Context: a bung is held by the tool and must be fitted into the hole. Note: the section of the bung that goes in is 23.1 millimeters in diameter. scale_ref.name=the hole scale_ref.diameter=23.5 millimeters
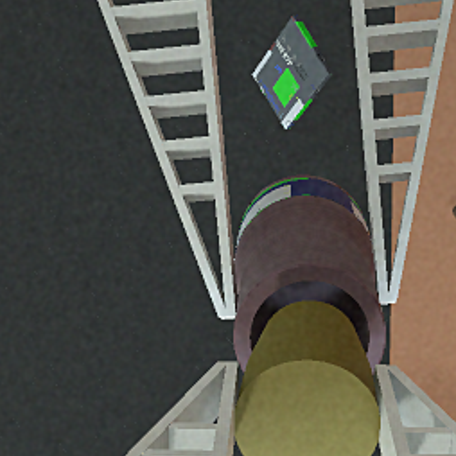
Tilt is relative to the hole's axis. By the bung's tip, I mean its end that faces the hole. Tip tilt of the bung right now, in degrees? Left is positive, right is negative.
-2.5°
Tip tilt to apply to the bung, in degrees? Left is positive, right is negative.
+2.5°
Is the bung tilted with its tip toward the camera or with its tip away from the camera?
It's tilted 5.3° with its tip toward the camera.
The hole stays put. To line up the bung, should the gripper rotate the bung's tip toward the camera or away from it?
Rotate the tip 5.3° away from the camera.
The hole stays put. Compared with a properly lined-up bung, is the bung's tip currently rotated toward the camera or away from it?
The tip is rotated 5.3° toward the camera.
